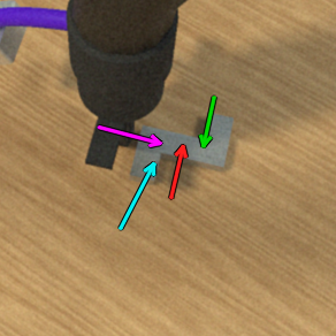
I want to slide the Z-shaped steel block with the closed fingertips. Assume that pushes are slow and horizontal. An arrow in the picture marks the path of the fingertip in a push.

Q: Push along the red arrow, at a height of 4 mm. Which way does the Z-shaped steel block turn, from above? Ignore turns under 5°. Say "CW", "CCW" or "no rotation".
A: no rotation

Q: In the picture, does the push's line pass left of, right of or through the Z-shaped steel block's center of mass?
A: Through it

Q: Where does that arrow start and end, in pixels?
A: From (171, 197) to (183, 146)
